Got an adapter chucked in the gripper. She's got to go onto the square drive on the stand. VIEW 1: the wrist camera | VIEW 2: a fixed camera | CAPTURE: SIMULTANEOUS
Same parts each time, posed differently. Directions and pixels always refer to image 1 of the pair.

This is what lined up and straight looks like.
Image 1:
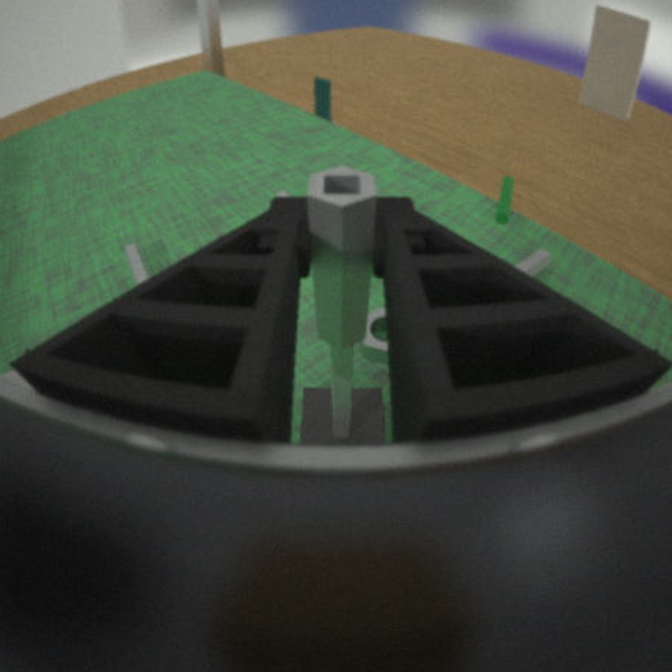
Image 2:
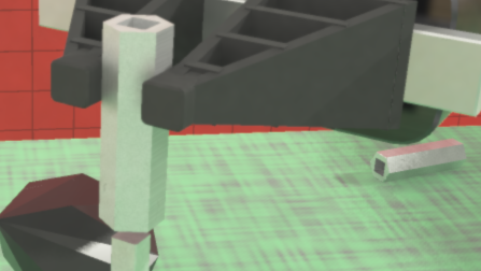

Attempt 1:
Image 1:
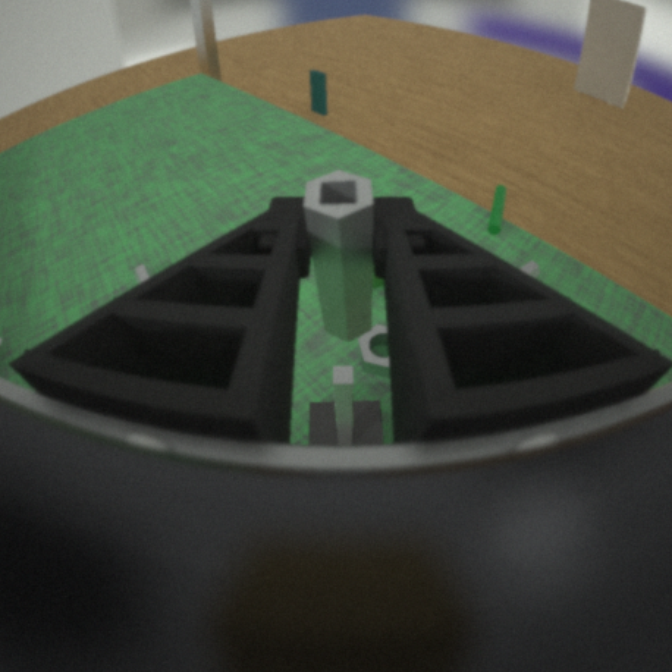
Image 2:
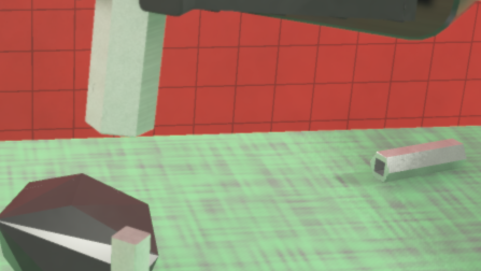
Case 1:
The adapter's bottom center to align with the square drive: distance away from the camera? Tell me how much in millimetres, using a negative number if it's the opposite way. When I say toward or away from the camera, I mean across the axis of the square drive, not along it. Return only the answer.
-3

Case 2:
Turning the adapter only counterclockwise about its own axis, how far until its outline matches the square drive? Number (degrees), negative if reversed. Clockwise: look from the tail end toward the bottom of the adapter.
1

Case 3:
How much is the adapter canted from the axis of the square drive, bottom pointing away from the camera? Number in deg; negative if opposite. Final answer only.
4

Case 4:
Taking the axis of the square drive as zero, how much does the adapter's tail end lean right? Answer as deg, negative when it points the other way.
-2
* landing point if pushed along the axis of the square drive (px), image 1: (348, 366)

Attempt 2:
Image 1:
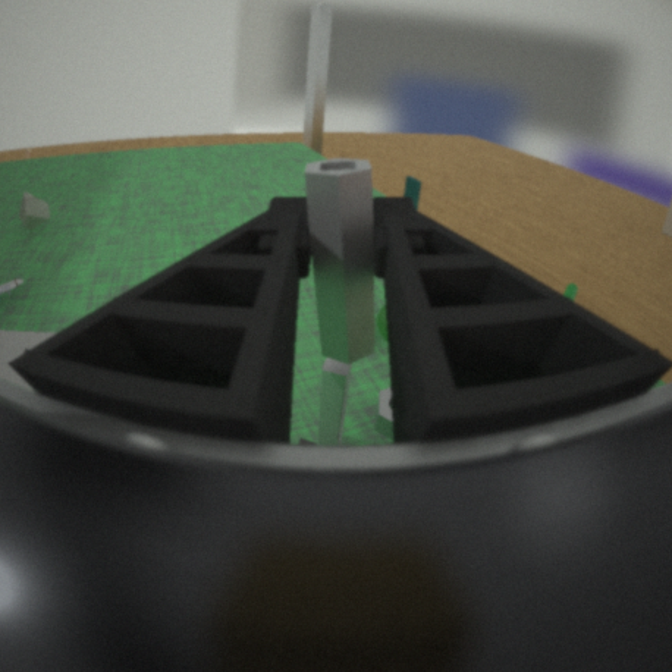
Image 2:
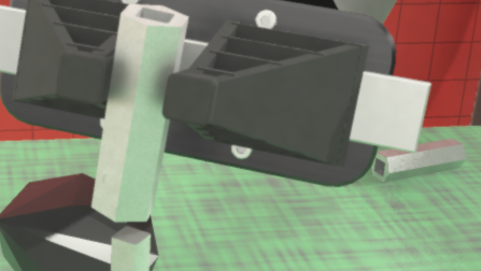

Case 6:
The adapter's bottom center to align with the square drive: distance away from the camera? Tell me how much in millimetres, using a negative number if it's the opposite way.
0

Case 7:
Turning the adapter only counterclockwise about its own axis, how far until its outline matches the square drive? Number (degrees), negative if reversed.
-18

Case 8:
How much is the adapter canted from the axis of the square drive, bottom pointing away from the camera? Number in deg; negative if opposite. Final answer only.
0

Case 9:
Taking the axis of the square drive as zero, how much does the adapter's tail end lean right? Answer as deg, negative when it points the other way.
-7
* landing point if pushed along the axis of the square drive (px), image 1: (345, 364)

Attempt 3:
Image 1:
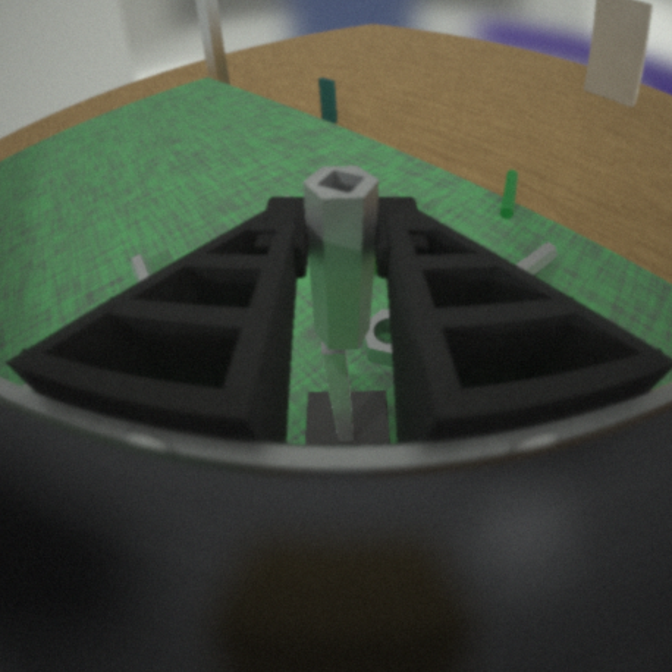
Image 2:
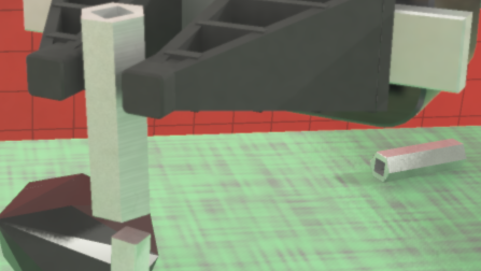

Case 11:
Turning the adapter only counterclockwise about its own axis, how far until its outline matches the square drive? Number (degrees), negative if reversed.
27

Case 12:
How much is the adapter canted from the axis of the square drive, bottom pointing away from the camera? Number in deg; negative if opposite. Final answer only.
-2

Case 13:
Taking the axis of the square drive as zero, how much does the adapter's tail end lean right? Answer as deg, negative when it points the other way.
3
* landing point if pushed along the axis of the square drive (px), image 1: (343, 343)

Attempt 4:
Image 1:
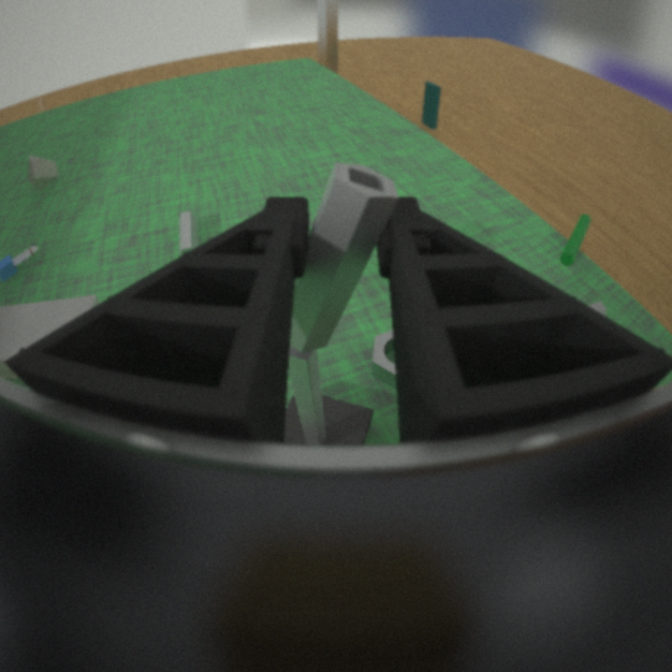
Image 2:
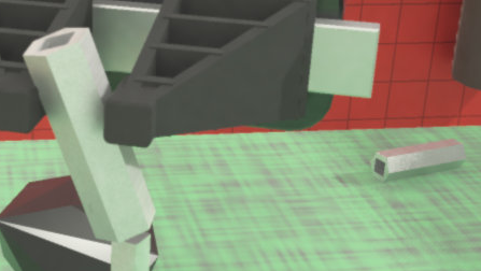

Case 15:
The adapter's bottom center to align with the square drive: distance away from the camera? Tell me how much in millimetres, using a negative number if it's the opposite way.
-2

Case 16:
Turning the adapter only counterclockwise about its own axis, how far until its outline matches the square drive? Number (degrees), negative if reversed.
-18

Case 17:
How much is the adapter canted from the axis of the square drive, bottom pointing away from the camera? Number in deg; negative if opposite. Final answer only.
-3

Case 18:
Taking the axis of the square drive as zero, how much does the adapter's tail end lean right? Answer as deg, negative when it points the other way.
20
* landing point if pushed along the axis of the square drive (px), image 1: (303, 339)

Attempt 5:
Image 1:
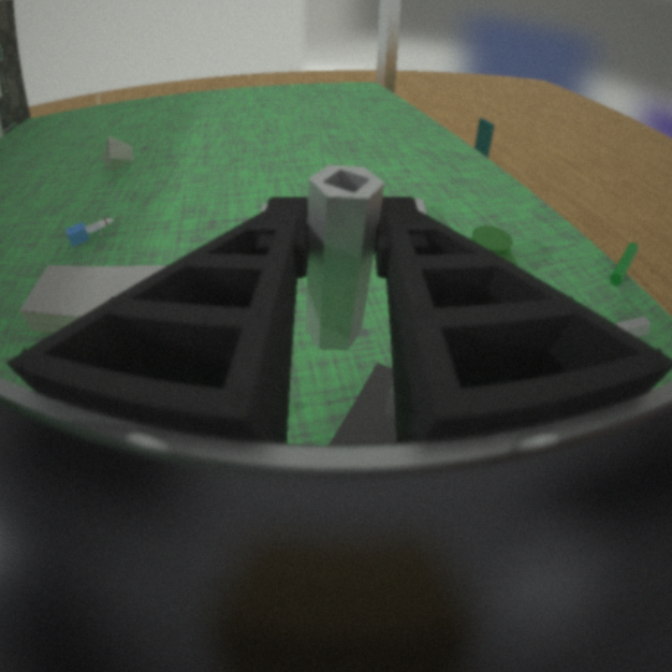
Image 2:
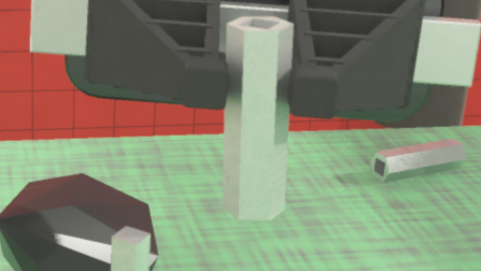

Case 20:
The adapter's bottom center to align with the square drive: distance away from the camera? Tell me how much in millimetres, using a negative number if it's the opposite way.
20

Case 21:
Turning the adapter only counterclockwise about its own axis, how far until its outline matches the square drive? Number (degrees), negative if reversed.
3

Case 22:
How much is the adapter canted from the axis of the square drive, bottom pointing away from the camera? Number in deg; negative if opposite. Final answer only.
1

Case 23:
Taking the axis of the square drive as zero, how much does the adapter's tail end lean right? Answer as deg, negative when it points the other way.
3
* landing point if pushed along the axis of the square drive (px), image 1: (333, 332)
